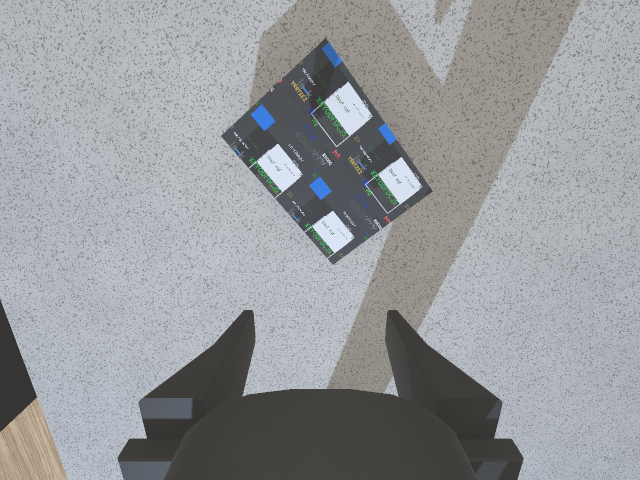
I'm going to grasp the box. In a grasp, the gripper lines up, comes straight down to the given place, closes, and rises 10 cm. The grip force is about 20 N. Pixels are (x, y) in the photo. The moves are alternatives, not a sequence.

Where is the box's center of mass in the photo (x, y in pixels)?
(328, 159)

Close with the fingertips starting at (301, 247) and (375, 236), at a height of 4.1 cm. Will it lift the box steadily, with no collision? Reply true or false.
false

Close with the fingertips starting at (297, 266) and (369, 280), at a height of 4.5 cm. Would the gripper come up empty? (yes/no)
yes
